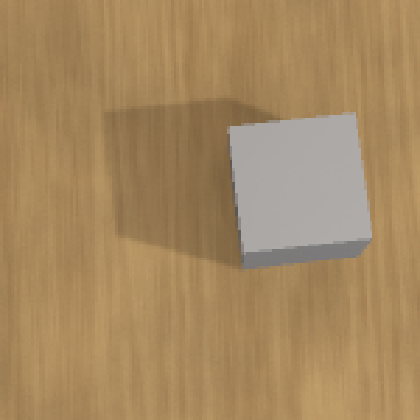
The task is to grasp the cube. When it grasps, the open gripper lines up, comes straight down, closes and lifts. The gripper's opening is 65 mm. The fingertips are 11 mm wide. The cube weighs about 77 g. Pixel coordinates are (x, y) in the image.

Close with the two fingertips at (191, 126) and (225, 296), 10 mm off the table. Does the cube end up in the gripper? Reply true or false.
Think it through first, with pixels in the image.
Way in: clear.
Between the pads: nothing. They close 3 mm to the side of it.
Answer: false
